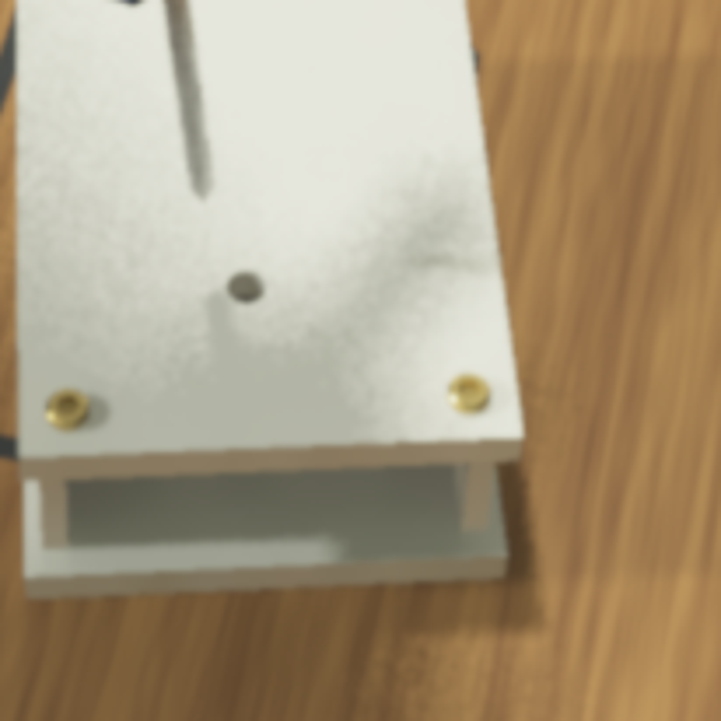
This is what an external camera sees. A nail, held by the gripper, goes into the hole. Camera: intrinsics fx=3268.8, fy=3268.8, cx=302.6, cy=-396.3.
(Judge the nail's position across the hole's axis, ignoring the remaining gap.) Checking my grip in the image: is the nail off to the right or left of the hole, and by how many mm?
Left, 5.1 mm

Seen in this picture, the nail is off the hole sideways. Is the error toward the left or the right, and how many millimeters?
Toward the left, 5.1 mm

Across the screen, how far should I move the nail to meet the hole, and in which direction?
5.1 mm to the right

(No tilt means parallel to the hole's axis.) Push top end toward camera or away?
away

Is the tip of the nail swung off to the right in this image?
Yes.

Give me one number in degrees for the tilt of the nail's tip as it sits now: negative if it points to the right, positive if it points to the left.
-4.1°

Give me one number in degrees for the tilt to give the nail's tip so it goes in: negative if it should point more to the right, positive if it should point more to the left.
+4.1°

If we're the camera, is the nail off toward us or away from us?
away from us
